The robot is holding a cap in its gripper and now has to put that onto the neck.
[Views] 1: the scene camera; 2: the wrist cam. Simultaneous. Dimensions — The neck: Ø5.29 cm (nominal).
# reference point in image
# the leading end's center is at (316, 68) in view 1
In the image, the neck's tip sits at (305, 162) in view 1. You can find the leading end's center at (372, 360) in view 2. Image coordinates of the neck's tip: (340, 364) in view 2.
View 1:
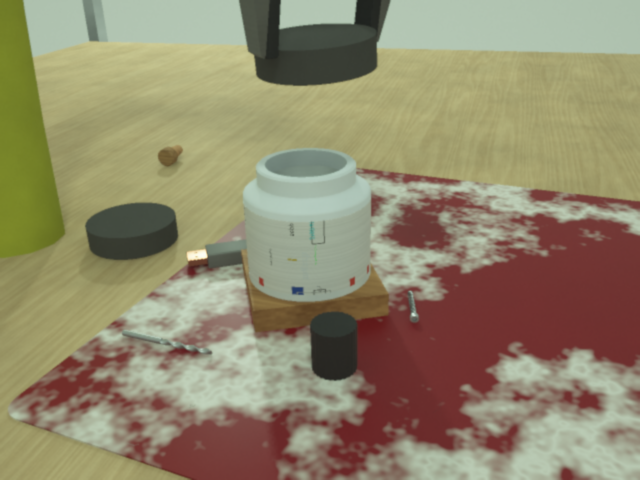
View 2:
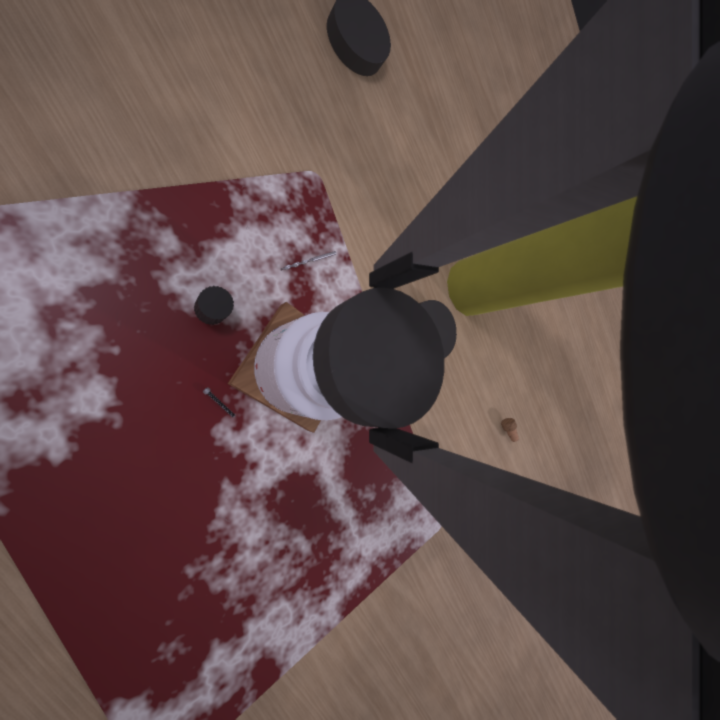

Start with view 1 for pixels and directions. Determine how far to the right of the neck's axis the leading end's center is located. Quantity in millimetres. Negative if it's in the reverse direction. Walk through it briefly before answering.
Leading end at (316, 68), neck at (305, 162)
Gap along the axis ≈ 49.9 mm
Pushed straight on, it lands at (319, 167)
Its miss has a component of 13.6 px to the right
Scale that way ≈ 1.92 px/mm
Offset = 13.6 / 1.92 = 7.1 mm
Final answer: 7.1
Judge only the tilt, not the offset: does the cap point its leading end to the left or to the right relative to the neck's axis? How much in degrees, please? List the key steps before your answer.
Leading end at (316, 68)
10 mm back along its center line: (315, 47)
If it were straight, that would be at (316, 47)
The difference has a component of 1.0 px to the left
At about 2.1 px/mm, that's 1.0 / 2.1 = 0.5 mm
Its rear end leans asin(0.5 / 10) = 3° that way, so its leading end points to the right
Final answer: 3° right
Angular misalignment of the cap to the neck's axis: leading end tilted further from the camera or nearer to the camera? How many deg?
3° further
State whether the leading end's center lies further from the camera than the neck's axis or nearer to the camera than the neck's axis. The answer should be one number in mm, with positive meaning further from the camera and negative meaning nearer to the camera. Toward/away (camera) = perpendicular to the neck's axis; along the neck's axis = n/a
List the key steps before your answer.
View 1: leading end at (316, 68), neck at (305, 162)
View 2: leading end at (372, 360), neck at (340, 364)
Let g be the gap along the axis, d the offset away from view 1's camera, and s the offset to the right in view 1
s ≈ 7.1 mm
In view 1 it looks 44.8 mm out along the axis: 0.95 g + 0.33 d = 44.8
In view 2 it looks -0.5 mm across the axis (down is positive): 0.73 d + 0.68 s = -0.5
Solving: g = 49.7 mm, d = -7.3 mm
Final answer: -7.3
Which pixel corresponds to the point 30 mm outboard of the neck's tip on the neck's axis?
(303, 106)
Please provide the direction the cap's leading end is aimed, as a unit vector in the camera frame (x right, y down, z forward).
[0.07, 0.88, 0.48]
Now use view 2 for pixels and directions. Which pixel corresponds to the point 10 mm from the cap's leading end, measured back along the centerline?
(385, 358)
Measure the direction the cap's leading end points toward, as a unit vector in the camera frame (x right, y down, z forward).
[-0.52, 0.12, 0.85]
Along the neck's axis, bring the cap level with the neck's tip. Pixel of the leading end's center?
(324, 365)
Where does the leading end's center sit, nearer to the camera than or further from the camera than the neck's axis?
Nearer
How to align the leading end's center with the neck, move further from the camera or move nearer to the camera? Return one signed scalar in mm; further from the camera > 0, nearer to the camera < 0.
10.1
